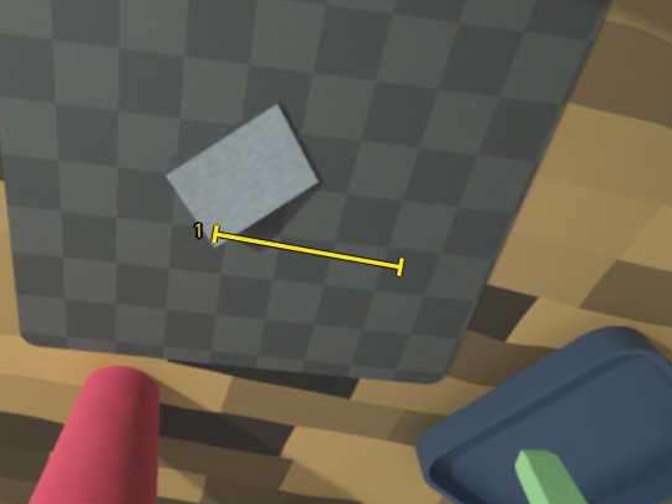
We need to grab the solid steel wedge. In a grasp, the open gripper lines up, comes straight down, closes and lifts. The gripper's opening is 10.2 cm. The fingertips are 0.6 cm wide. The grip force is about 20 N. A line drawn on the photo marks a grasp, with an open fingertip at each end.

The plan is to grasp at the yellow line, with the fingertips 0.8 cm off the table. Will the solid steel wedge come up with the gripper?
No.
